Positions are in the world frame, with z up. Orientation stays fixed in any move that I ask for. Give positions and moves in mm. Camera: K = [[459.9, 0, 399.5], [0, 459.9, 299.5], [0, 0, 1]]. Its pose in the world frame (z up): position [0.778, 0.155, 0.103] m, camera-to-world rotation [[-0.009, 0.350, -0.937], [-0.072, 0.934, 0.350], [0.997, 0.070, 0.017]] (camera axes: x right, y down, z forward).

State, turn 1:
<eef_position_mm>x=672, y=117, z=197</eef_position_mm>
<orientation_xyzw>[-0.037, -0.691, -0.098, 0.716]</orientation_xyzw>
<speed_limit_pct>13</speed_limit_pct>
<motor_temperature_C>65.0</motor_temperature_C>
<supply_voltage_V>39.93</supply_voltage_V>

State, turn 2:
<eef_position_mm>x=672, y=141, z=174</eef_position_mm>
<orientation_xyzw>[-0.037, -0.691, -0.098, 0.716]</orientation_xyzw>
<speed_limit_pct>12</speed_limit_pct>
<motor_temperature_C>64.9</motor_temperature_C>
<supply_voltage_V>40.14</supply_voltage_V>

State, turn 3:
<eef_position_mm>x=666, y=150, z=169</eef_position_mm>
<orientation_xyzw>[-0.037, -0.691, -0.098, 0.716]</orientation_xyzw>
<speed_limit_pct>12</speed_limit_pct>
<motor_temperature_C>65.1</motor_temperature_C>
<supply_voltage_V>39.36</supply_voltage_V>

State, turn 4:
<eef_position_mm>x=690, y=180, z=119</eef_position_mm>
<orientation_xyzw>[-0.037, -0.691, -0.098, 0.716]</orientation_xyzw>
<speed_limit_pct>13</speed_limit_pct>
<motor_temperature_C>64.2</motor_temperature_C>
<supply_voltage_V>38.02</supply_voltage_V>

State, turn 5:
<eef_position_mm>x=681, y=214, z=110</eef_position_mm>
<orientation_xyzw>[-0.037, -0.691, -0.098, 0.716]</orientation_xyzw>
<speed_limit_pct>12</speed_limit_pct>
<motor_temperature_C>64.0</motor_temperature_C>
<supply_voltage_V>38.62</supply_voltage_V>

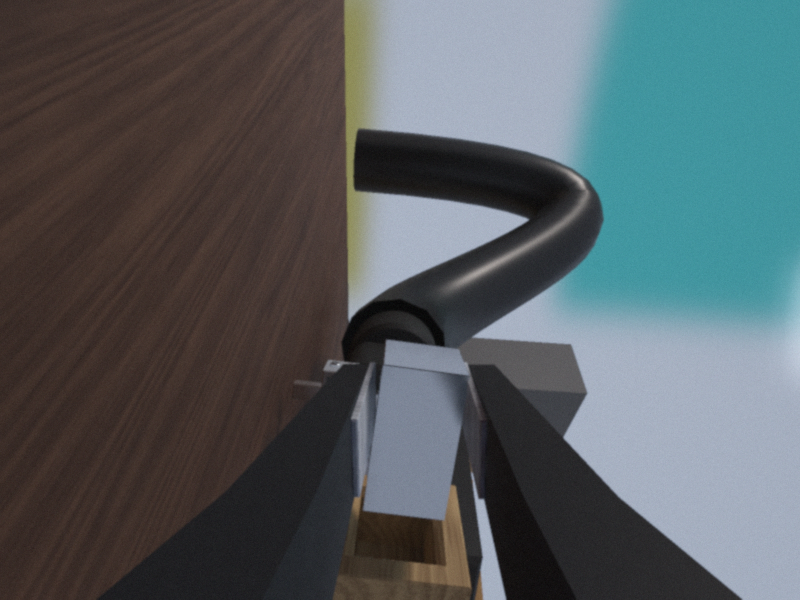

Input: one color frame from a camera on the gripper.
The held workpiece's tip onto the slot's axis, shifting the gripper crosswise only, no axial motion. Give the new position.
x=681, y=214, z=110
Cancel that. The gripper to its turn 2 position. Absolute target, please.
x=672, y=141, z=174
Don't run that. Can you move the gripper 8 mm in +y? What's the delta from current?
x=0, y=8, z=0
